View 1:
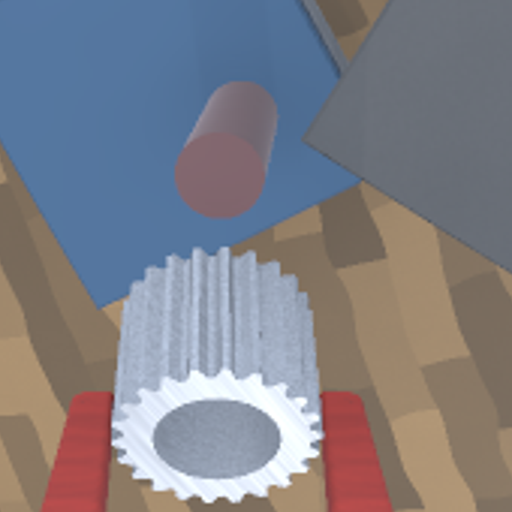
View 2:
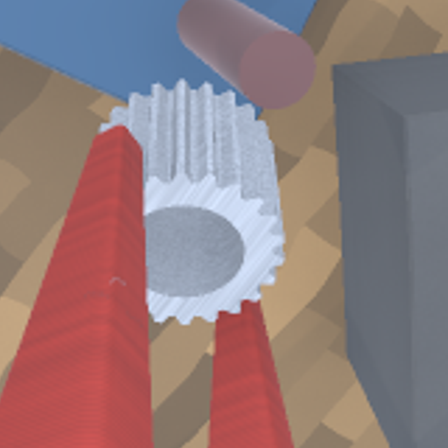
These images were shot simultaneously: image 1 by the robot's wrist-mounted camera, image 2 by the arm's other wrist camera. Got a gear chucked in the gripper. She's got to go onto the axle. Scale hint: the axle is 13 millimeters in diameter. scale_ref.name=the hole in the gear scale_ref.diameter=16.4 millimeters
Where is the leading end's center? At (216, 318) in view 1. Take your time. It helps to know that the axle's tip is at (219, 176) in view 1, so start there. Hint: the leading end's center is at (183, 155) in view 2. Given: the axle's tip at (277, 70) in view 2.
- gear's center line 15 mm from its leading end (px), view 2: (183, 215)
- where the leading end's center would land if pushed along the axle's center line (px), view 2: (175, 146)
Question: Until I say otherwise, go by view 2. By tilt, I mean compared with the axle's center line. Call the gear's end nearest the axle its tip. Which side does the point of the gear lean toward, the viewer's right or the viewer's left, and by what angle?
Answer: The viewer's right, 14°
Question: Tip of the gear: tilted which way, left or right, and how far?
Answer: 14° to the right
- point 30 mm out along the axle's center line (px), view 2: (352, 121)
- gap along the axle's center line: 5.1 mm
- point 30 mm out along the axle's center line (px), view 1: (194, 242)
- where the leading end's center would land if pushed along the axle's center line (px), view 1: (220, 305)
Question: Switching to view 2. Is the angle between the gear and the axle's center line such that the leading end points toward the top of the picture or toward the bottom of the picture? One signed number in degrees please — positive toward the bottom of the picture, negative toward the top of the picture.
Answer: -16
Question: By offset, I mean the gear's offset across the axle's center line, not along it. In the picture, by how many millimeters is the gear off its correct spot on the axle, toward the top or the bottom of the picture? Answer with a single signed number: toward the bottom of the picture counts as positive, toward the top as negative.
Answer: +11.3 mm
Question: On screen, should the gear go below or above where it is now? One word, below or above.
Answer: above
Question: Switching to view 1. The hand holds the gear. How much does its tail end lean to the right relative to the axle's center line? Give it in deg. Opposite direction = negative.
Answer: 11
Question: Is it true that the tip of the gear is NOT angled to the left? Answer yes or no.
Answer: no
